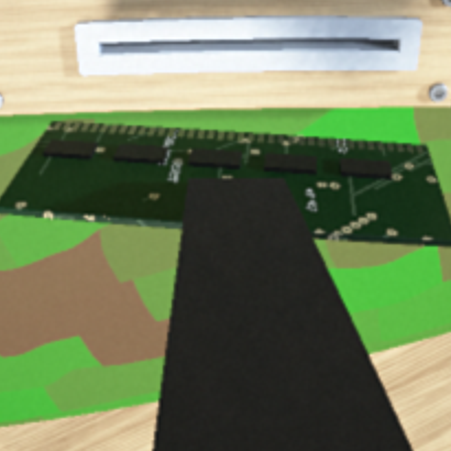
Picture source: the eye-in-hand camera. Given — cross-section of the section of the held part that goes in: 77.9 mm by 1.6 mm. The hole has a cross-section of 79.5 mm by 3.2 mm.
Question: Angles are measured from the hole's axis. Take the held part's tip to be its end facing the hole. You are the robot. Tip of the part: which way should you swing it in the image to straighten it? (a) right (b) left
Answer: b

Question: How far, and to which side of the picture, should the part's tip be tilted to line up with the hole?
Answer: 7.0° to the left

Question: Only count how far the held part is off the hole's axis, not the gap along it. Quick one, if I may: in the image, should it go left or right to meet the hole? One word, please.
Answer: right

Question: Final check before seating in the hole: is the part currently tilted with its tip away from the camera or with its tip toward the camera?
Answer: It is tilted with its tip 2.8° away from the camera.

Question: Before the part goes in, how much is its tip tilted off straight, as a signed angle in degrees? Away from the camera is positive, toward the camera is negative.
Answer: +2.8°

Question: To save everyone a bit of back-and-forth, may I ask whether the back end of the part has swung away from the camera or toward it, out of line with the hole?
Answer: Toward
